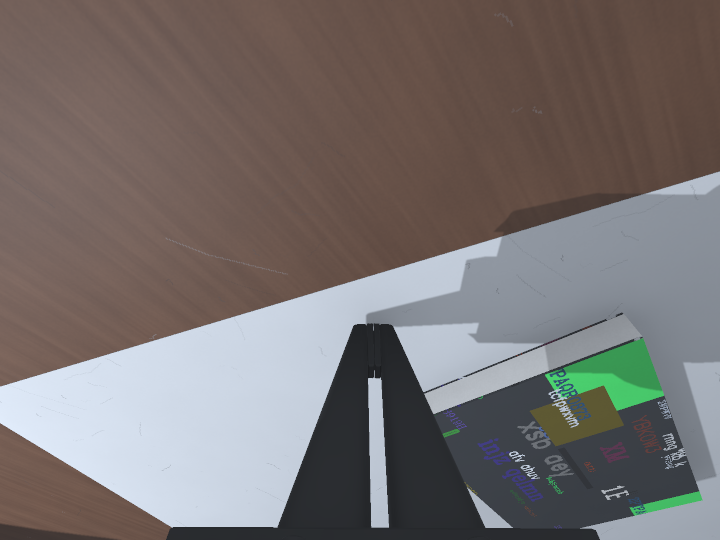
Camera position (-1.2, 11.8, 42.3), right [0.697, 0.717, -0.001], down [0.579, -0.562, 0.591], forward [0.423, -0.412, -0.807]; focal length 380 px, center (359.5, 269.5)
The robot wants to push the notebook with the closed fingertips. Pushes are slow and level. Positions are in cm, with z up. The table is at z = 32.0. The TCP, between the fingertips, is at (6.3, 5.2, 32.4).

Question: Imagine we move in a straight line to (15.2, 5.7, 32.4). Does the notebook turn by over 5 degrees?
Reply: No.

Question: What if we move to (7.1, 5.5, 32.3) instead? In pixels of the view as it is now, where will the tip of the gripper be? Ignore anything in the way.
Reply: (393, 333)
